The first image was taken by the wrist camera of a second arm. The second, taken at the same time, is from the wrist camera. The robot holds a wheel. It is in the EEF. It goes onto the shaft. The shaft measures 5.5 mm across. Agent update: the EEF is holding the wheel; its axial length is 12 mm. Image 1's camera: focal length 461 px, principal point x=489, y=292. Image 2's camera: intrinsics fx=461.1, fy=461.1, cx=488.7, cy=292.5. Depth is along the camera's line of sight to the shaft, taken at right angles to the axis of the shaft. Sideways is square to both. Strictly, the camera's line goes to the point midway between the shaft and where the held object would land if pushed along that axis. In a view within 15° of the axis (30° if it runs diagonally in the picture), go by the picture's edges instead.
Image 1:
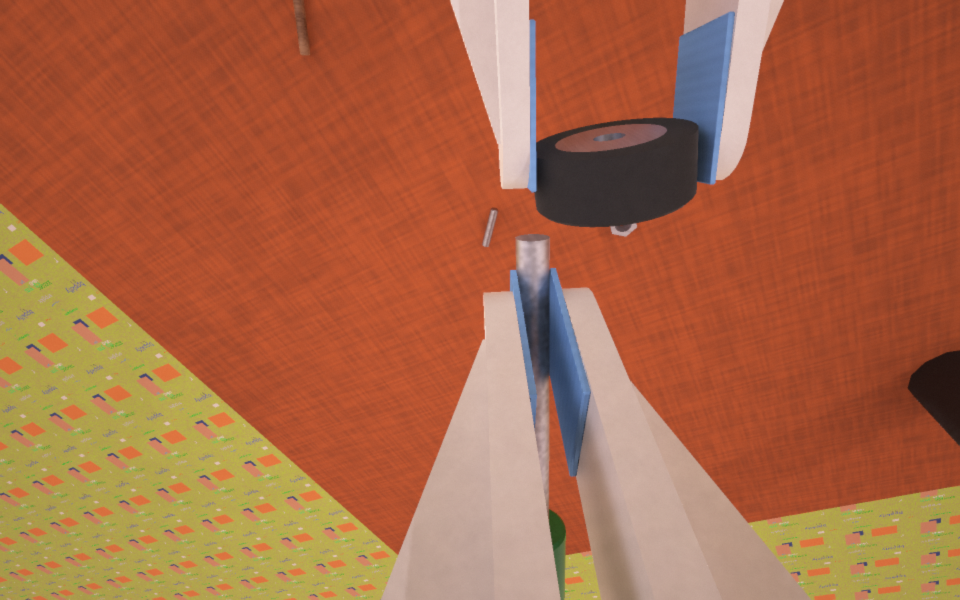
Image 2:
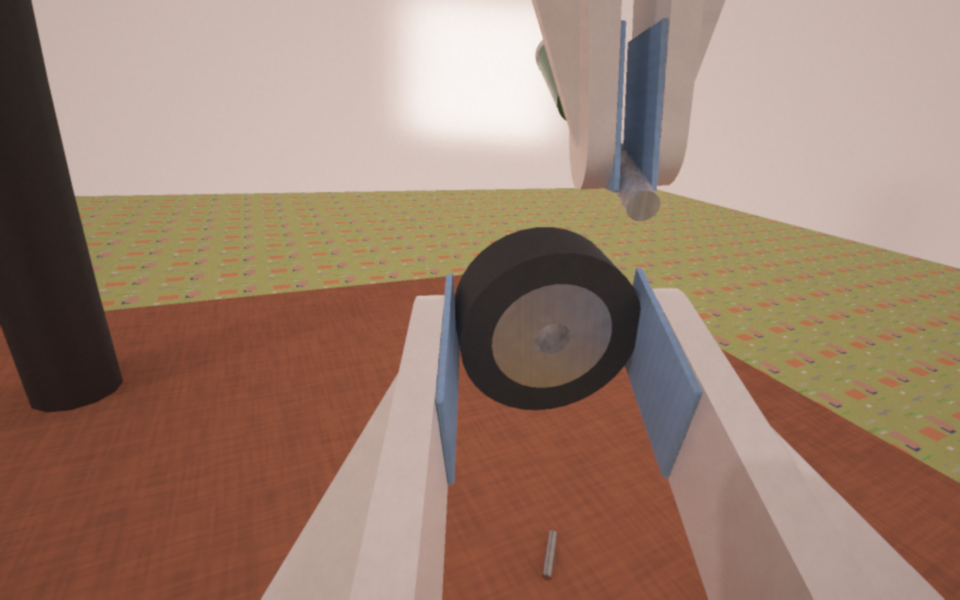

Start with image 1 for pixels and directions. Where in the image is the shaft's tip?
x=532, y=237
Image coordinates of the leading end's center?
x=612, y=199
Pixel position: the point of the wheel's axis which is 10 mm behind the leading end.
x=609, y=147
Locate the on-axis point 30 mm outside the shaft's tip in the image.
x=530, y=27
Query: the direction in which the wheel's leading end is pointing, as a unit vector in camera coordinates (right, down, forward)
[0.18, 0.87, 0.47]
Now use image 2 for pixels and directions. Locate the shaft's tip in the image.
x=643, y=206
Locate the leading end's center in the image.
x=534, y=302
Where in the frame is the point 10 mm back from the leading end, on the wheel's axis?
x=549, y=332
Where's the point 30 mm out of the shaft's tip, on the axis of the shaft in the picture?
x=718, y=330
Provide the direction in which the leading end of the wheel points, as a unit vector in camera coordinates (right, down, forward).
[-0.16, -0.47, 0.87]
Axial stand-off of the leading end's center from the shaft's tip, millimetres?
3.2 mm
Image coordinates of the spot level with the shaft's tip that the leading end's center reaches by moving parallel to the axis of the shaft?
x=533, y=292
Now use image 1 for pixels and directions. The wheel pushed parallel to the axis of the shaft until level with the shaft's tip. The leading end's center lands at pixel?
x=612, y=215
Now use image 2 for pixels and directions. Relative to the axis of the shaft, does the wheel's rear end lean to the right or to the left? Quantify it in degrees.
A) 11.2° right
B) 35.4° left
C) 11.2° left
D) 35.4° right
A
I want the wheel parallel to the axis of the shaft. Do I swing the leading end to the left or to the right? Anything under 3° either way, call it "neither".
right
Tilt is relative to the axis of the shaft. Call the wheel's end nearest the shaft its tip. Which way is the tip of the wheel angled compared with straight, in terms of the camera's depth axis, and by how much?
Away from the camera, 5.7°
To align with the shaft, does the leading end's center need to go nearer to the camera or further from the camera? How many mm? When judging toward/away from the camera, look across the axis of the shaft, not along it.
9.8 mm nearer
